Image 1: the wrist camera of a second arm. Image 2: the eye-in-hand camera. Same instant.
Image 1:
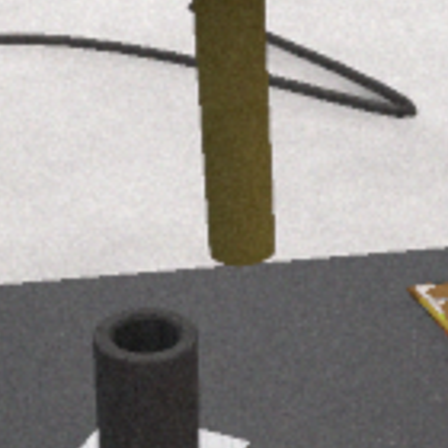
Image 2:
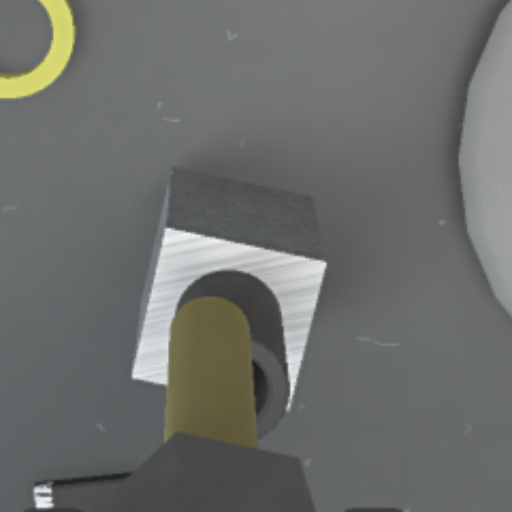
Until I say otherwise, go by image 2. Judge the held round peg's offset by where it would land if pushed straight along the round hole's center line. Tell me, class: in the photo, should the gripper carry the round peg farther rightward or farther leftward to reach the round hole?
It should carry it farther rightward.
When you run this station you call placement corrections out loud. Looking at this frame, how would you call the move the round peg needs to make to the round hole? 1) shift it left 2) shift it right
2
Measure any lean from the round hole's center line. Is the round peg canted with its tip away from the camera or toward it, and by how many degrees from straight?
Tip toward the camera, 3°
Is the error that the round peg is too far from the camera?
No
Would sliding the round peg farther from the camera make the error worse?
No
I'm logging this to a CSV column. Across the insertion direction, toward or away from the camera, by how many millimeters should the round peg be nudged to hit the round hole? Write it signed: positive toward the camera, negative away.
-17.0
